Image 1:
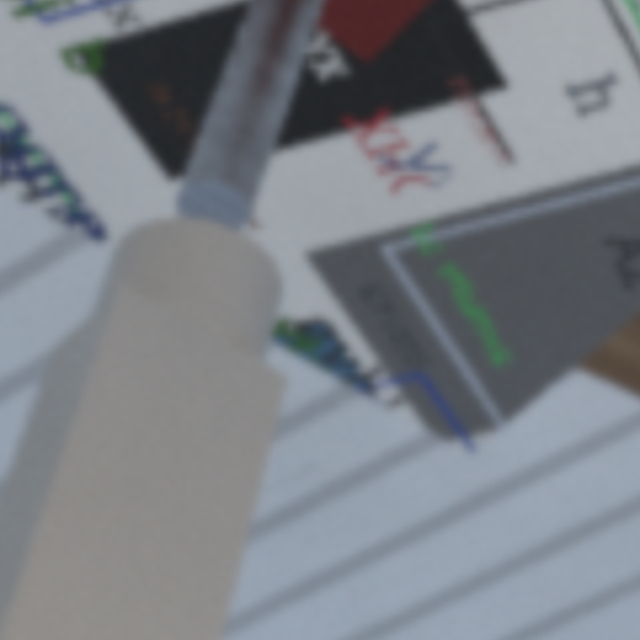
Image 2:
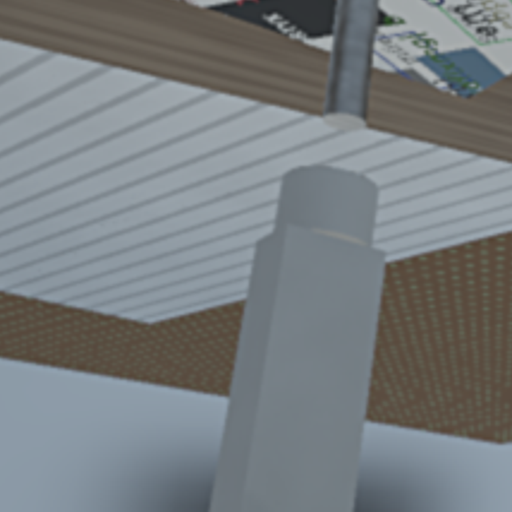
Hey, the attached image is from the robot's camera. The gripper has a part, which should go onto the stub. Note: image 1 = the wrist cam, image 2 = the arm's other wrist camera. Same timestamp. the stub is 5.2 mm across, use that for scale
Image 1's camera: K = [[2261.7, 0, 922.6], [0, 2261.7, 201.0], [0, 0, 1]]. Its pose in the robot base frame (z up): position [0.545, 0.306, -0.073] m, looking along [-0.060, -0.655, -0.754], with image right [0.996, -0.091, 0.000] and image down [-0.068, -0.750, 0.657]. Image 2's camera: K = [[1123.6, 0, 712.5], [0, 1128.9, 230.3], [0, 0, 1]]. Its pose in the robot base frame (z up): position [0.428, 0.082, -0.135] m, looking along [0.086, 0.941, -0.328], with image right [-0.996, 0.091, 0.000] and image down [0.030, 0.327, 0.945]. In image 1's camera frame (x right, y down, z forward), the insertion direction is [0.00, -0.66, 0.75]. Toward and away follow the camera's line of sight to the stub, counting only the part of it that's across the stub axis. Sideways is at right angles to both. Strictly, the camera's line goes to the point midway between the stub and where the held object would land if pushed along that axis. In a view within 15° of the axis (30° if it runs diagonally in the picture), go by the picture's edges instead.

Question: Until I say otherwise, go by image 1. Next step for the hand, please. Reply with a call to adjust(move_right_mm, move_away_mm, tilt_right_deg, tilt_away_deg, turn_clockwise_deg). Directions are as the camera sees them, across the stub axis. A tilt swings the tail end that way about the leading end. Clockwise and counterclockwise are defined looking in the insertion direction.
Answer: adjust(-0.6, 1.1, -2, -1, 0)

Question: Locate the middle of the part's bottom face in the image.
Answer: [198, 275]

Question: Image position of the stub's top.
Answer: [213, 208]

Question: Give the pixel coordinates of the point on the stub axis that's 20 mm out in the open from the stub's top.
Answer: [139, 413]

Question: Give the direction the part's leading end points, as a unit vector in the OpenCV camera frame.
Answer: [-0.02, -0.68, 0.73]

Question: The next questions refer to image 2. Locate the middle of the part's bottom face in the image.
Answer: [331, 183]

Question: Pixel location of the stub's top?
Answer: [344, 122]

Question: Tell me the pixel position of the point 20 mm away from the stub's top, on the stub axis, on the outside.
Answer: [326, 276]

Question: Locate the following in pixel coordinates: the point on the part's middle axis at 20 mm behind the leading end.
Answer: [307, 341]

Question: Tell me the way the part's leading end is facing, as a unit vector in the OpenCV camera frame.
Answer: [0.02, -0.94, 0.35]

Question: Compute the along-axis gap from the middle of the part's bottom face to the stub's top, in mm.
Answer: 7.8

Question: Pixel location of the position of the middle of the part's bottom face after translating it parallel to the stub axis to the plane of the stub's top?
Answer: [338, 125]

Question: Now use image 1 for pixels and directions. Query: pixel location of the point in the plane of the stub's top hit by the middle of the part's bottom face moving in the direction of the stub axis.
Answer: [224, 200]
